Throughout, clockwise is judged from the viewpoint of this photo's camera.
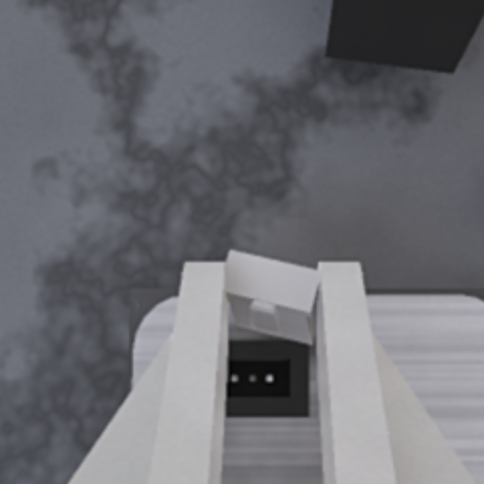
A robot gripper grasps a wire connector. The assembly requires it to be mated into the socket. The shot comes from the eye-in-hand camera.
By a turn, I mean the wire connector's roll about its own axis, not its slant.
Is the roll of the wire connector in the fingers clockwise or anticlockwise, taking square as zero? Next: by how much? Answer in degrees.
Clockwise, 16°
